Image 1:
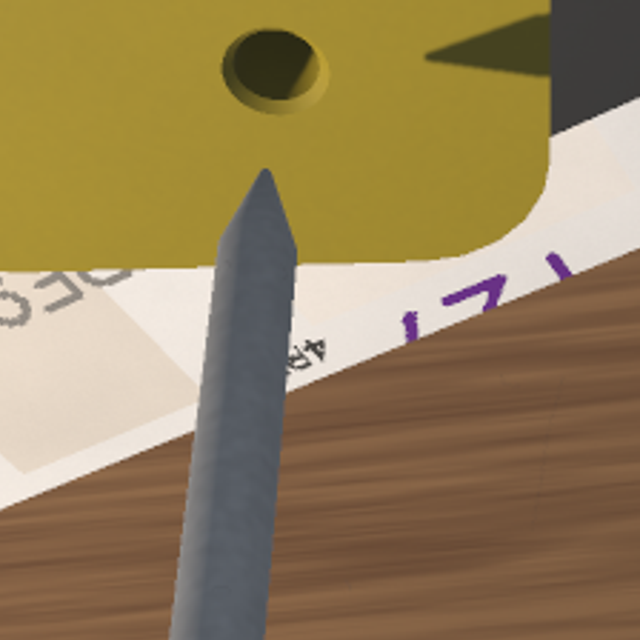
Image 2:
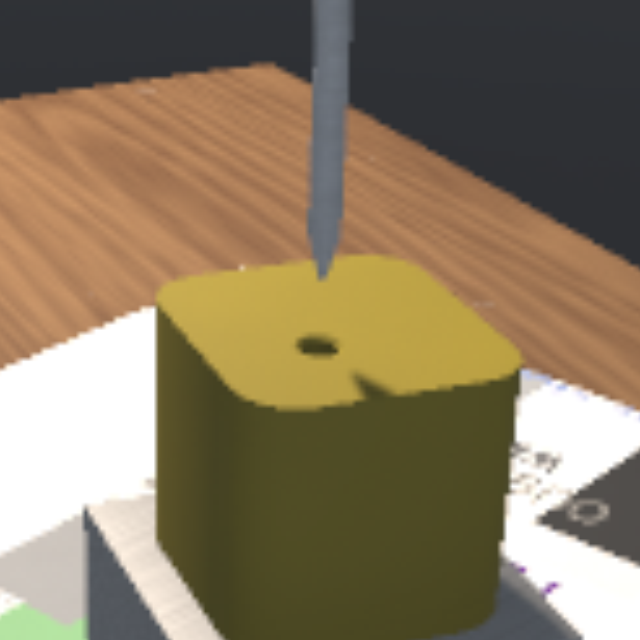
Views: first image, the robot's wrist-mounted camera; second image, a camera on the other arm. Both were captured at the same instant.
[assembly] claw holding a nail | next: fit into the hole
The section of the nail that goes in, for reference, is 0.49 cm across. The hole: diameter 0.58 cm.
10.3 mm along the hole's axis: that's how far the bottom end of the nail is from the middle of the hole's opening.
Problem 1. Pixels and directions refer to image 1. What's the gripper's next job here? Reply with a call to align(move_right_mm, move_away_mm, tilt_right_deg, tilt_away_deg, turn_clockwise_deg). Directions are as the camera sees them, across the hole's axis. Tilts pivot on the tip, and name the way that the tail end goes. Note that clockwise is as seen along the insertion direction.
align(0.0, 0.0, 0, 0, 0)
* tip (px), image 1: (265, 173)
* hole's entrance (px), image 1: (275, 72)
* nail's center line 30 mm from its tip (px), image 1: (227, 538)
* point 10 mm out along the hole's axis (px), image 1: (266, 170)
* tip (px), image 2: (322, 281)
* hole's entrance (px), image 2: (319, 345)
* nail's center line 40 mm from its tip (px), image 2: (333, 13)
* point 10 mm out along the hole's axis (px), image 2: (322, 283)
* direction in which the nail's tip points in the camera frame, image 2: [-0.02, 0.86, 0.51]
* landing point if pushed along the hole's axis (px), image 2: (319, 345)
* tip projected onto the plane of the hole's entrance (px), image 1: (275, 72)
